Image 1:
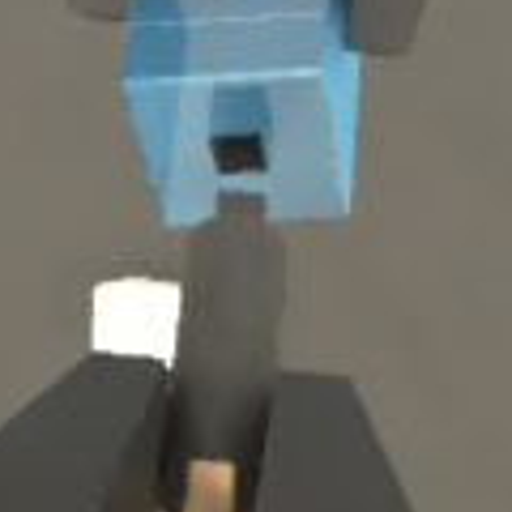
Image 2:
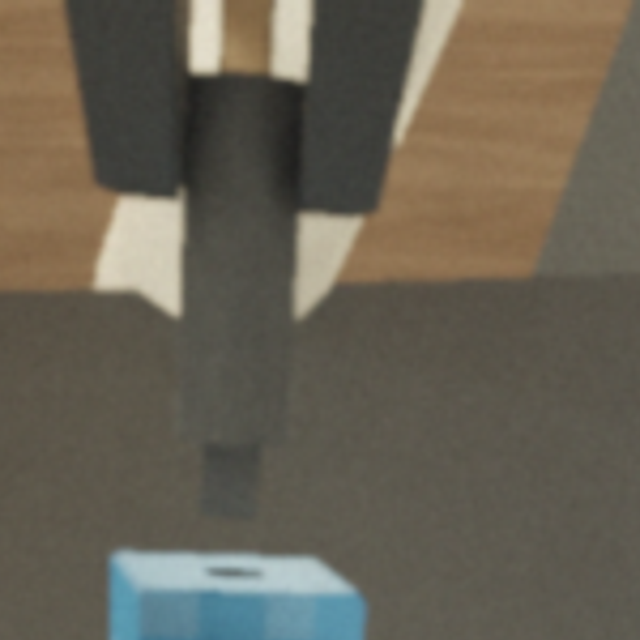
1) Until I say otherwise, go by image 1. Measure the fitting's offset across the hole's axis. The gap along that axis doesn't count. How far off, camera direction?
1.9 mm too far from the camera.
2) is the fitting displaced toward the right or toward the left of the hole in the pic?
toward the right
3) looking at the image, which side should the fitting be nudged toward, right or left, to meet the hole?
left
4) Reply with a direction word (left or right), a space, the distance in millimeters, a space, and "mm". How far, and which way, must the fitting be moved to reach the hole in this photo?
left 0.7 mm
